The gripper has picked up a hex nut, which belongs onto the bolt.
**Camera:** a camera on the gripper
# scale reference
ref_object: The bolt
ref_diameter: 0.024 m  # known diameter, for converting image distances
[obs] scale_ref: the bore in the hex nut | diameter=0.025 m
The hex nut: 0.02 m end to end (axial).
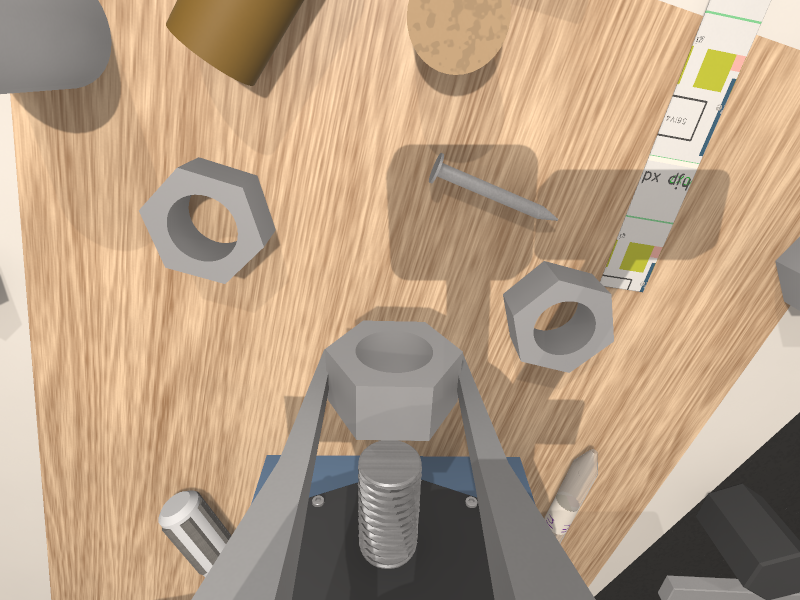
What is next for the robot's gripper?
It's lined up and straight, so slide it straight on.

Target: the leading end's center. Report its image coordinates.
[392, 400]

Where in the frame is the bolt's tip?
[390, 460]

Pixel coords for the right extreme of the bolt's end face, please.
[419, 461]

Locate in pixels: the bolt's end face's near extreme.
[389, 484]

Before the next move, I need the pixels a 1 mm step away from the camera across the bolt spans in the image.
2.0

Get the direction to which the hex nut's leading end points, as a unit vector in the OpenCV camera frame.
[-0.03, 0.89, 0.45]

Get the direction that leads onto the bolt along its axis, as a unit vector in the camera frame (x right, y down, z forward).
[-0.03, 0.89, 0.45]

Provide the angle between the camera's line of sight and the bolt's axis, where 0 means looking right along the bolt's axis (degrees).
45 degrees

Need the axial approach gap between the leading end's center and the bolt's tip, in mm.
27.1 mm

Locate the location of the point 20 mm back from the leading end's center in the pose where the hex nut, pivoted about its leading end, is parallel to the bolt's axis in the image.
[393, 351]

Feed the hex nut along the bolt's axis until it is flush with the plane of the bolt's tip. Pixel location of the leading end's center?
[391, 460]
